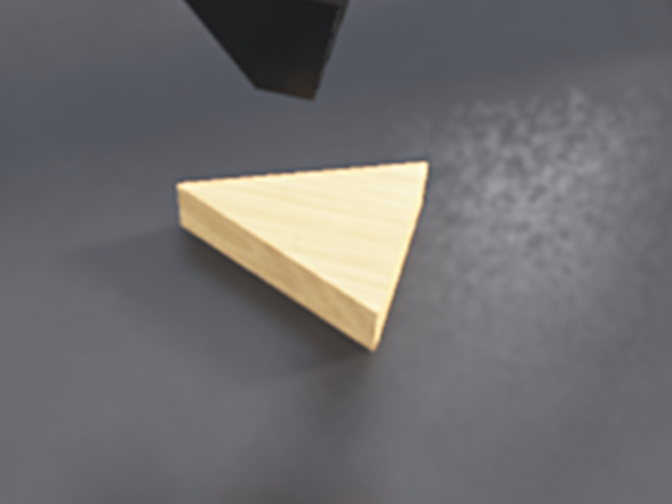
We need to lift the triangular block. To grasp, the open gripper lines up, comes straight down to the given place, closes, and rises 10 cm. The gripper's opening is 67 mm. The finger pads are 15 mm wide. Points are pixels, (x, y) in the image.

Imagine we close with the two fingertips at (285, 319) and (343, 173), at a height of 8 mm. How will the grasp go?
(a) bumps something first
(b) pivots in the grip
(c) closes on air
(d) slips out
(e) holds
e
